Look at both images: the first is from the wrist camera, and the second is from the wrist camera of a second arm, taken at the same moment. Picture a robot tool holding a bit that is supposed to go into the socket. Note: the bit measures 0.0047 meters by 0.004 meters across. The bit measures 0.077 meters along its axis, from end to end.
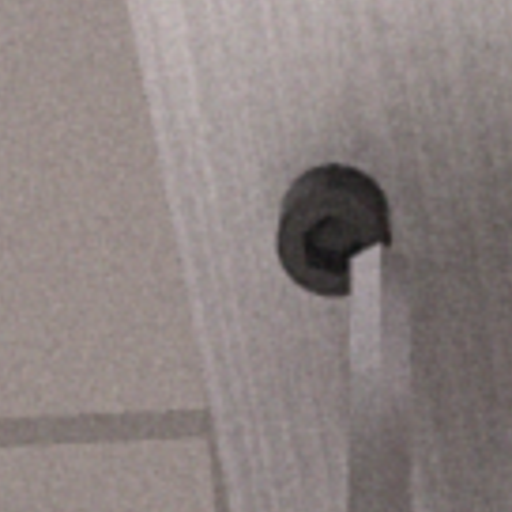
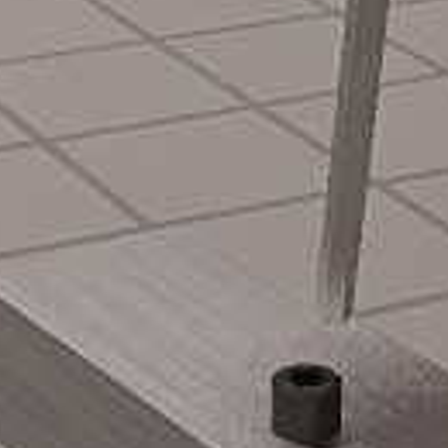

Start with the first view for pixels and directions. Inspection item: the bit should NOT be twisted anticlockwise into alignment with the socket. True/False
False
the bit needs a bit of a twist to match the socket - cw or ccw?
ccw
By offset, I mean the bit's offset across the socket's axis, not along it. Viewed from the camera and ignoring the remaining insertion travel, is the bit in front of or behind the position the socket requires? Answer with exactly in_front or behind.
in_front
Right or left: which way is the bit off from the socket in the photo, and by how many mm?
Right, 3.5 mm
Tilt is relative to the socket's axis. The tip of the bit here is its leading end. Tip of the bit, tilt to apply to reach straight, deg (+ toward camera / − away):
-8°
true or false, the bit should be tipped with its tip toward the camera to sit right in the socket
false
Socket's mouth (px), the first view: (333, 245)
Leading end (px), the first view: (380, 270)
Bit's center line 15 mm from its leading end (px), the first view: (380, 374)
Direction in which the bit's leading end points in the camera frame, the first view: [0.00, -0.50, 0.87]
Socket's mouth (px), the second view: (307, 378)
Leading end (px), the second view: (332, 316)
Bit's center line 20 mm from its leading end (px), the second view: (348, 171)
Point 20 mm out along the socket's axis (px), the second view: (312, 226)
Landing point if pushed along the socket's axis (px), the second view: (330, 370)
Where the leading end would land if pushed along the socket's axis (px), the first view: (380, 237)
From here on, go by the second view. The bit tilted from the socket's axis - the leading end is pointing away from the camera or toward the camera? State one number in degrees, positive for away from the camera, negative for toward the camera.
7
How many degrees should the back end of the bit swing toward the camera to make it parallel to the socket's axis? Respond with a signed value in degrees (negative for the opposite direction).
-7
